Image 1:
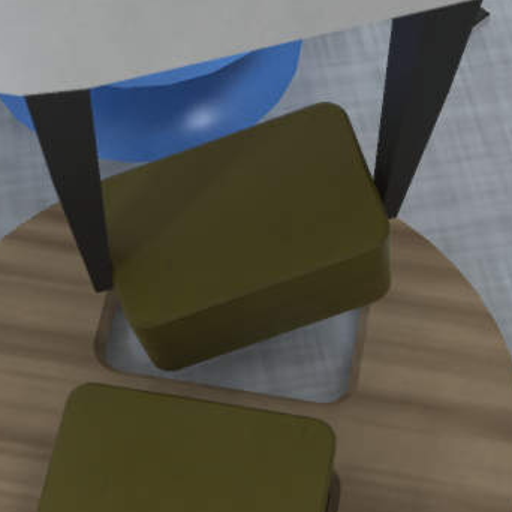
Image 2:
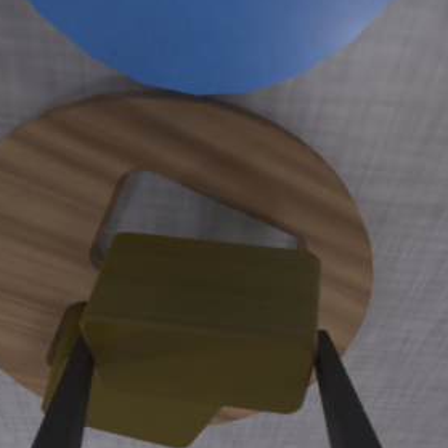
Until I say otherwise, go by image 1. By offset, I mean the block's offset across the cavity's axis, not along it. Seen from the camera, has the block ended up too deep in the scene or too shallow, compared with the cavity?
Too deep
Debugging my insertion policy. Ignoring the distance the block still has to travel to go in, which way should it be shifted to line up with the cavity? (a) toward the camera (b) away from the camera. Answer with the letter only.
a
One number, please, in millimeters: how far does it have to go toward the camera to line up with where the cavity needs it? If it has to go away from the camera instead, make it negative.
+2.6 mm
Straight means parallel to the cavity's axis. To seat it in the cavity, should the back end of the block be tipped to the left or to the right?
right
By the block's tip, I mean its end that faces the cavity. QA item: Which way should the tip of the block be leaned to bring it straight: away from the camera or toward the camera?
The tip should be leaned 12° toward the camera.
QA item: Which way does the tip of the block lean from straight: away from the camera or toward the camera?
The tip leans 12° away from the camera.
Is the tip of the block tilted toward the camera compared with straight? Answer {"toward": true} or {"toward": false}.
{"toward": false}
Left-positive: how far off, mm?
-3.6 mm
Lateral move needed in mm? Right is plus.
-3.6 mm
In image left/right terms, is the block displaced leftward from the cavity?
No
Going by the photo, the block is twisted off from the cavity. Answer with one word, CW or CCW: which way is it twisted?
CCW
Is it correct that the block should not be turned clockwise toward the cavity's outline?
No
